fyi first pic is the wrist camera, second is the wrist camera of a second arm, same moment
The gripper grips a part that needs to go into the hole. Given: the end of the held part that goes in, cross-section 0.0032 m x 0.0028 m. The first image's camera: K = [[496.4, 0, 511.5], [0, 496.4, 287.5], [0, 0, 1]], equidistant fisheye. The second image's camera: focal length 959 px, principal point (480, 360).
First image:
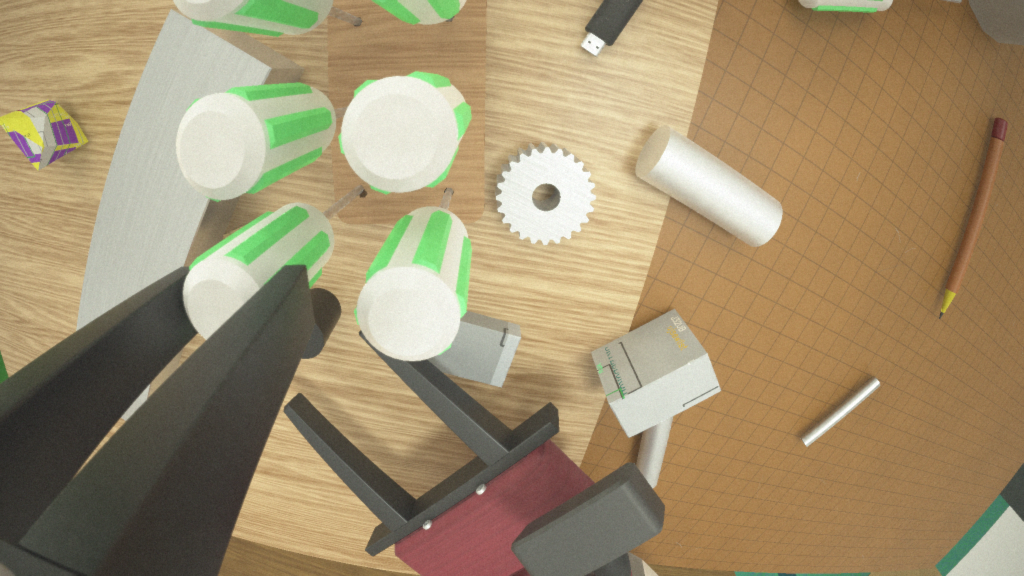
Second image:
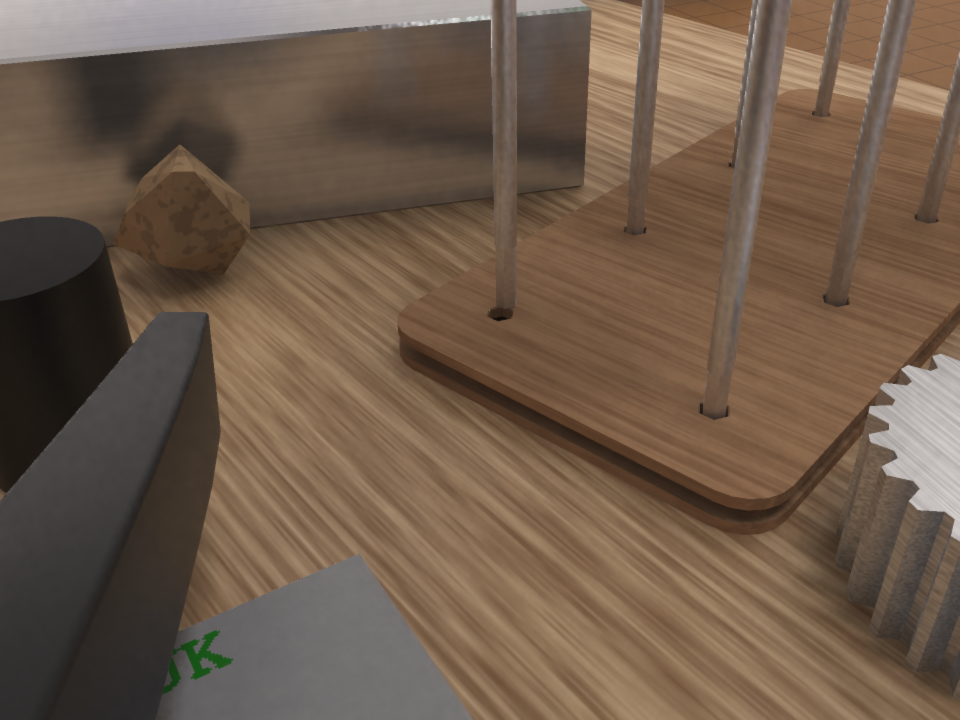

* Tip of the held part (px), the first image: (360, 188)
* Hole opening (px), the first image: (362, 193)
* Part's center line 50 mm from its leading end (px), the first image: (319, 221)
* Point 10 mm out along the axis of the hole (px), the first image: (356, 199)
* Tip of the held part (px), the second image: (506, 304)
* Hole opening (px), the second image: (500, 313)
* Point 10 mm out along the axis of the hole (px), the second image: (499, 252)
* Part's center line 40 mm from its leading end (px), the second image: (503, 27)
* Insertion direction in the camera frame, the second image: [0.02, 0.82, 0.57]
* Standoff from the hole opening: 0.2 mm
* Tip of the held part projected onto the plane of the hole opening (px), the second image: (506, 305)
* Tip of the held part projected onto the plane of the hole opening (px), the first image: (360, 188)
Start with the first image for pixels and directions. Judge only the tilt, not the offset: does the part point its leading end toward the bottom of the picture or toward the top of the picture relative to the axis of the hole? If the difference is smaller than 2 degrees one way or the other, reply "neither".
neither
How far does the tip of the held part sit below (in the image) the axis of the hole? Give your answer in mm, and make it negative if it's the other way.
-2.2
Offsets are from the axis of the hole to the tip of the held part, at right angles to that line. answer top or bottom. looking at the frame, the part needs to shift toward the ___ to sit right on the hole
bottom
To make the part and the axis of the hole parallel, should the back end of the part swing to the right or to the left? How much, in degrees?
Right, 0.8 degrees
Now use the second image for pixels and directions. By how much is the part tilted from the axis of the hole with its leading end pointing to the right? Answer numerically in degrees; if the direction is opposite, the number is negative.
0.2
